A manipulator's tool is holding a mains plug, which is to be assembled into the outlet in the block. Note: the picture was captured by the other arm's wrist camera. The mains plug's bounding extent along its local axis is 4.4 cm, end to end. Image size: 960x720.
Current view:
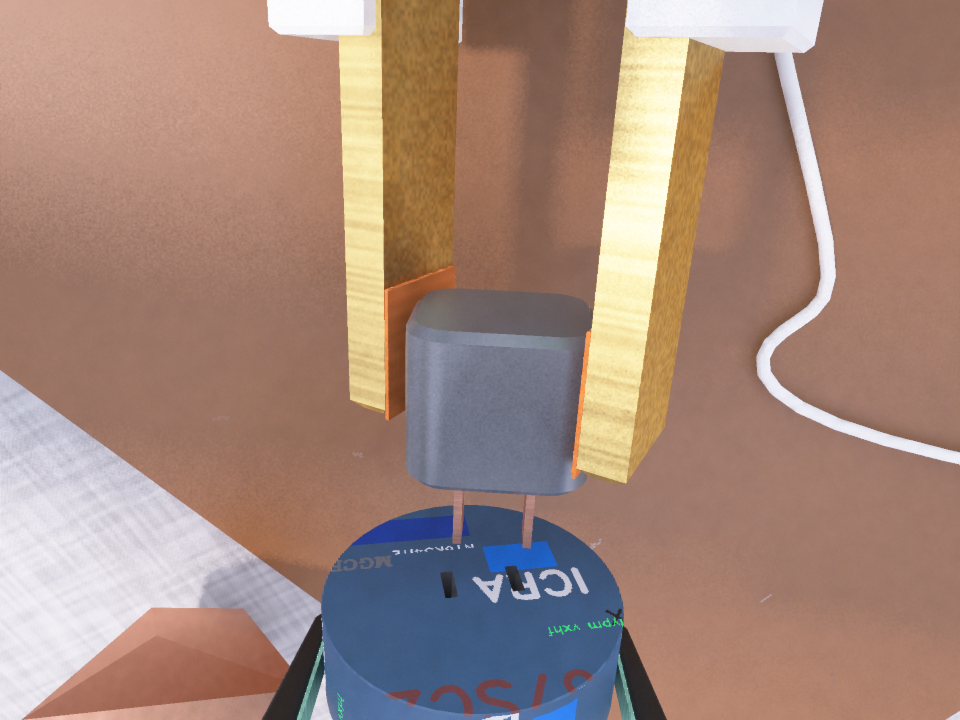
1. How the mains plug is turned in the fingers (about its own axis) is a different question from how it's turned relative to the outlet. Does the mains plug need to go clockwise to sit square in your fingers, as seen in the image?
Yes
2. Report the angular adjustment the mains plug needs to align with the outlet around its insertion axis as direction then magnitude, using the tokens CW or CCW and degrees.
CCW 13.9
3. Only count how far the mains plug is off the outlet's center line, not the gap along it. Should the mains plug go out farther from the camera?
No
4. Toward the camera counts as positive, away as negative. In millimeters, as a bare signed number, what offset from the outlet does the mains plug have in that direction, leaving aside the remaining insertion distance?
-0.8
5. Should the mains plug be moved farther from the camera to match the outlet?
No
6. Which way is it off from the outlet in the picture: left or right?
Right
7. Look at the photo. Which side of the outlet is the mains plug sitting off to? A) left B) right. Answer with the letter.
B
